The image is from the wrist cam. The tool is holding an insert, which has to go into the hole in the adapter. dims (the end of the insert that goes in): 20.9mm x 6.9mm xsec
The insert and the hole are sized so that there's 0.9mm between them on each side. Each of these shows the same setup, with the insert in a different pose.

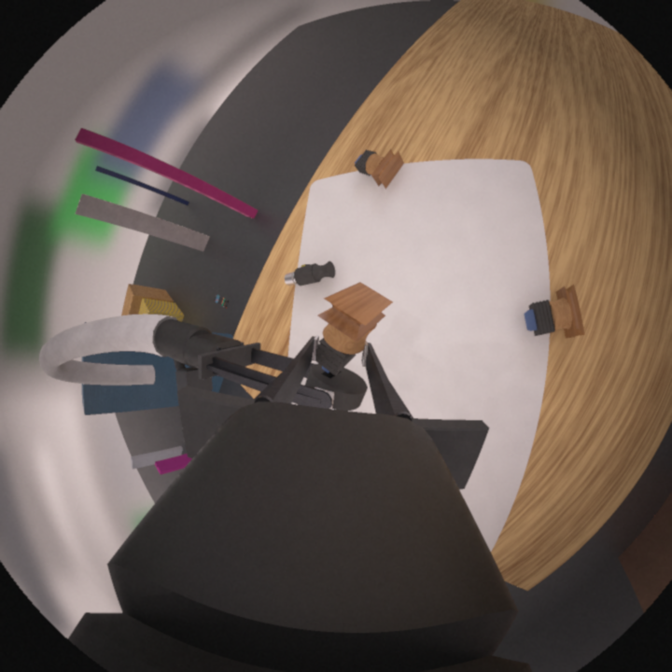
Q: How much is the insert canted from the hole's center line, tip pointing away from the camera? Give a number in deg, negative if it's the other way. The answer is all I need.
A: 20
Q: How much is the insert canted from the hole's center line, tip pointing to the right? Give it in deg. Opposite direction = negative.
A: -5
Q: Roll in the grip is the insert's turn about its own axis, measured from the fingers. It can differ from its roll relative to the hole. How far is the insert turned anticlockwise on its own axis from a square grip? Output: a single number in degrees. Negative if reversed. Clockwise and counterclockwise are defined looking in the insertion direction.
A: -26

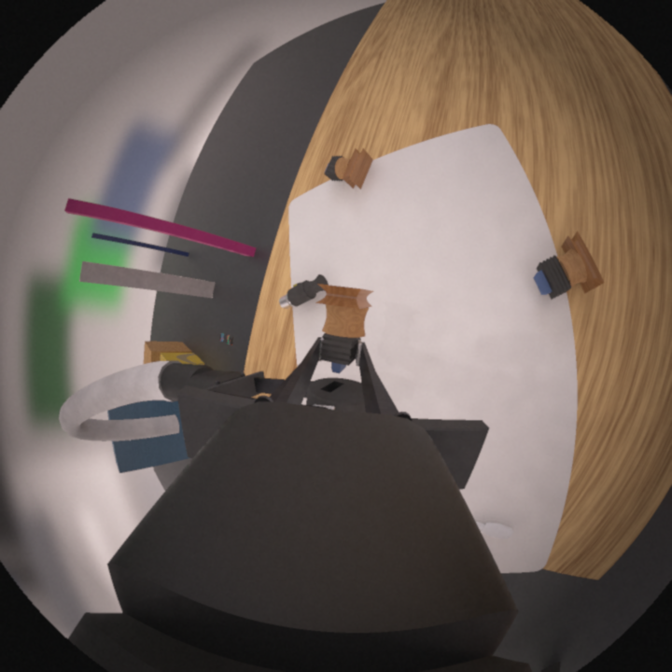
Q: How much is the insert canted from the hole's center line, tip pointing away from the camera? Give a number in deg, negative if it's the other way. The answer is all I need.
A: 0
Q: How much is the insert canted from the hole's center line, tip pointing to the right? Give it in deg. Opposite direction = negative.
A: 0
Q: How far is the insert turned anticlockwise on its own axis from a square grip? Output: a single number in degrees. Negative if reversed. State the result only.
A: -15

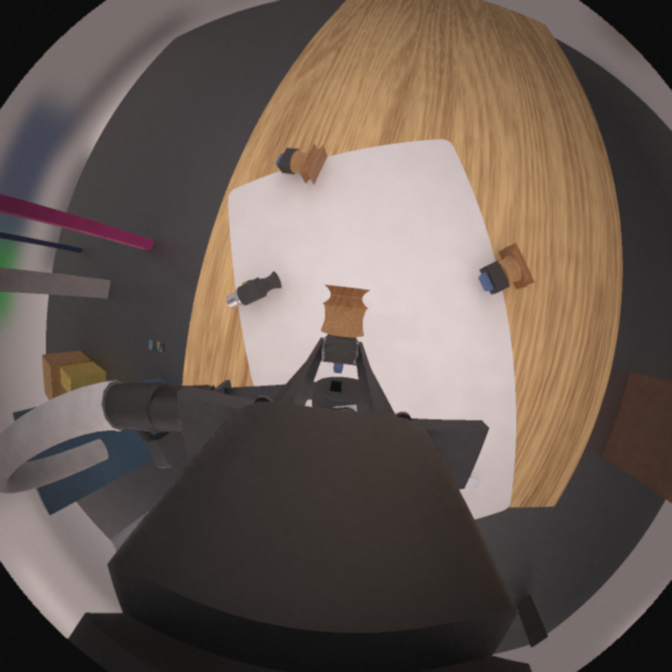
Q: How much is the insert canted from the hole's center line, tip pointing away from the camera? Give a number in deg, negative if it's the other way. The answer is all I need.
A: 0
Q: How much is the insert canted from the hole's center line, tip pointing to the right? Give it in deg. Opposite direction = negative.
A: 0
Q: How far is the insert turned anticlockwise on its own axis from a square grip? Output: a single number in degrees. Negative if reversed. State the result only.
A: 0

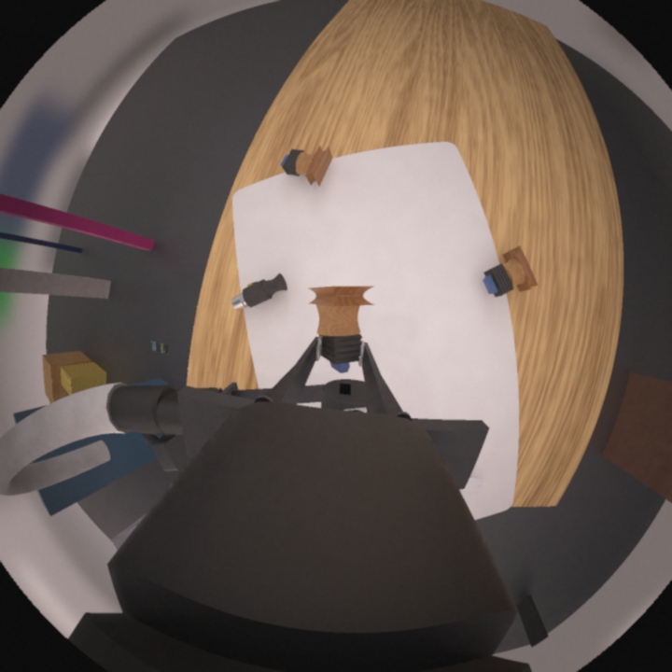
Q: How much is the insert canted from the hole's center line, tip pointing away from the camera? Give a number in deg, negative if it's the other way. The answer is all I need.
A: 0
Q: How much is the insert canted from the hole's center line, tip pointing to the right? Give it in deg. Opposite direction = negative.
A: 7
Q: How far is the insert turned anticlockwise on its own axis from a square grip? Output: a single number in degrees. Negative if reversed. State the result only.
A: 26

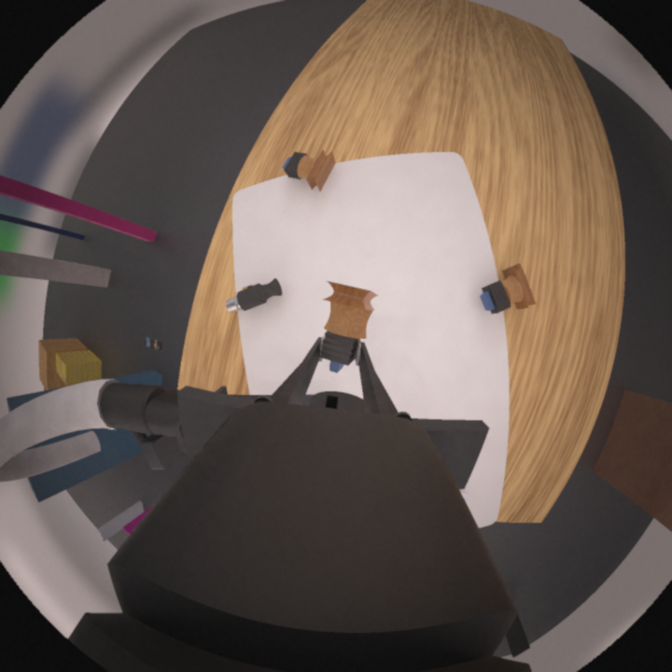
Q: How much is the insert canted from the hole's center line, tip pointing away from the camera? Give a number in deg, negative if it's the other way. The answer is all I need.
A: -1
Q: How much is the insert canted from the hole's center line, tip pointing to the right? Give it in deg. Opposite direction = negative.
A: -4
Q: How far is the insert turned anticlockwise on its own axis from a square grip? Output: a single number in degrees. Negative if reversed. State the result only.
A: -13

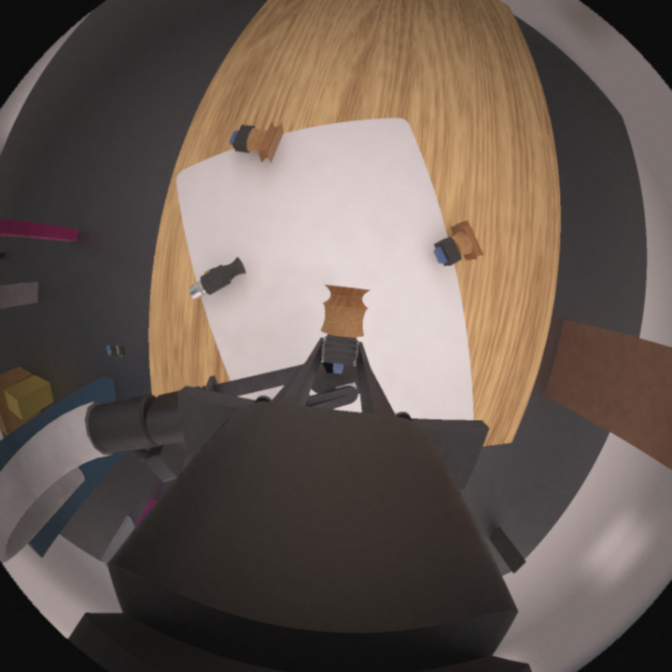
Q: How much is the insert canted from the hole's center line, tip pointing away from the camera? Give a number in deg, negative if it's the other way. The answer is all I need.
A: -8
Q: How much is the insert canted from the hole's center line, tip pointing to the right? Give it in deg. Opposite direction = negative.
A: -3
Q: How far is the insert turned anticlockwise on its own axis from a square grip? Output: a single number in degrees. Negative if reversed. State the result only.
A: 0

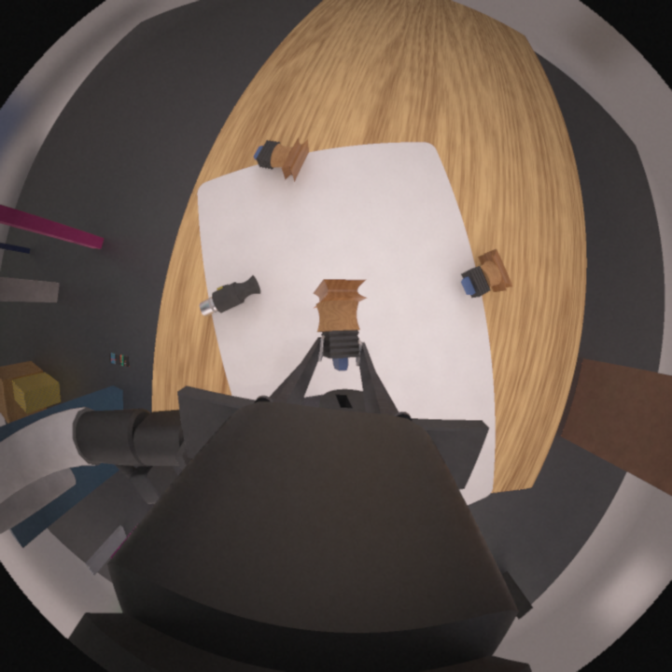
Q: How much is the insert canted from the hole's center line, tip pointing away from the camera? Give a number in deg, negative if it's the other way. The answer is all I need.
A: -10
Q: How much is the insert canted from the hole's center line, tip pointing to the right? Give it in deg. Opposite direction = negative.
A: 10
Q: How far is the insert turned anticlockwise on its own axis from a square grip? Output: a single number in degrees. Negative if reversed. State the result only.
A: 14

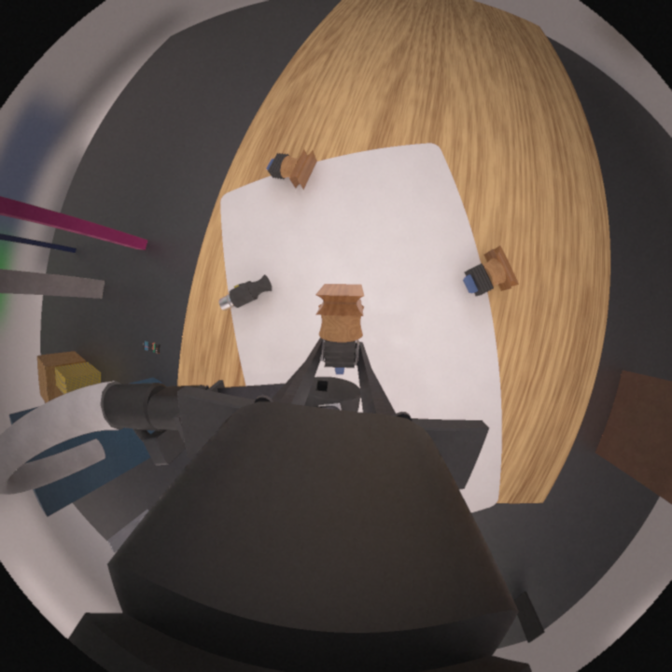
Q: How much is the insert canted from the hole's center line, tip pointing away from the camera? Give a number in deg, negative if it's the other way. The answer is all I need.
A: 9
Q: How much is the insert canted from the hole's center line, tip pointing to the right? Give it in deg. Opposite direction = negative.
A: 5
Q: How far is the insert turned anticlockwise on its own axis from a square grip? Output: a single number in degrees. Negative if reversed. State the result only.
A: 0
